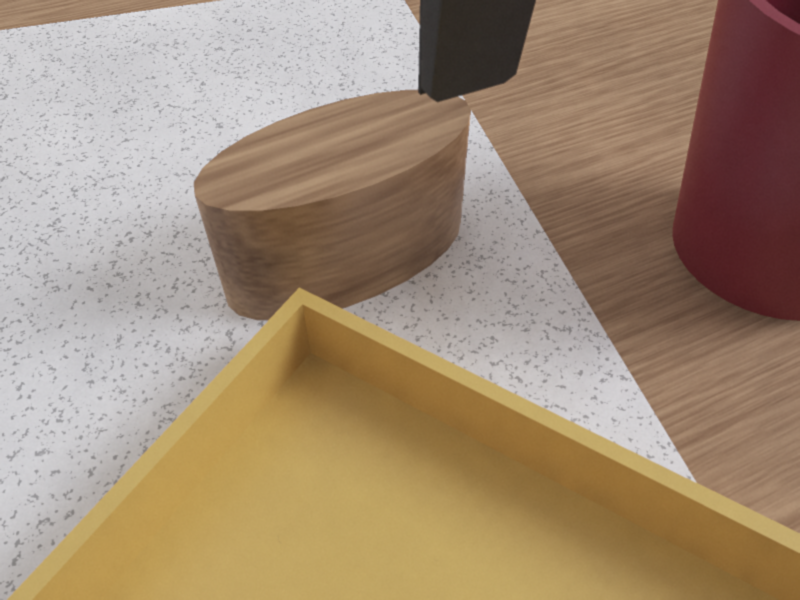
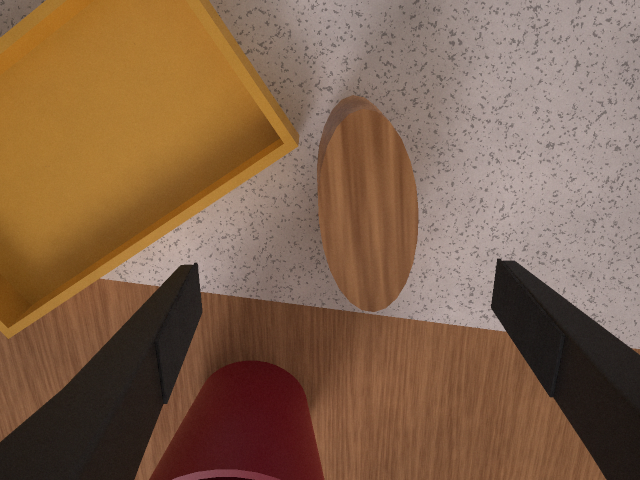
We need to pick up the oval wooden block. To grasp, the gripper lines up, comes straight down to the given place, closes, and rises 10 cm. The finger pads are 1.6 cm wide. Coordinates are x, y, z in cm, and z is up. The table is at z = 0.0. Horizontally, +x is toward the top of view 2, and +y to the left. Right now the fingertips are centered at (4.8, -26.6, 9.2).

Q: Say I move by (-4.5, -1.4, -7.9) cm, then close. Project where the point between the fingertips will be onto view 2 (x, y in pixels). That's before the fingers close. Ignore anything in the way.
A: (363, 295)

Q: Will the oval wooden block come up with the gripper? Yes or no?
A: No

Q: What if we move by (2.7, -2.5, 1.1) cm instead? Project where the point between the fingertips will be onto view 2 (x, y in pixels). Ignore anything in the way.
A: (452, 208)

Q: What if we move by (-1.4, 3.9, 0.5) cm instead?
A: (212, 336)

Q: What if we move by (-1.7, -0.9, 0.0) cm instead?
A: (374, 335)

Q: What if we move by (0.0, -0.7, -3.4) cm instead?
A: (360, 241)
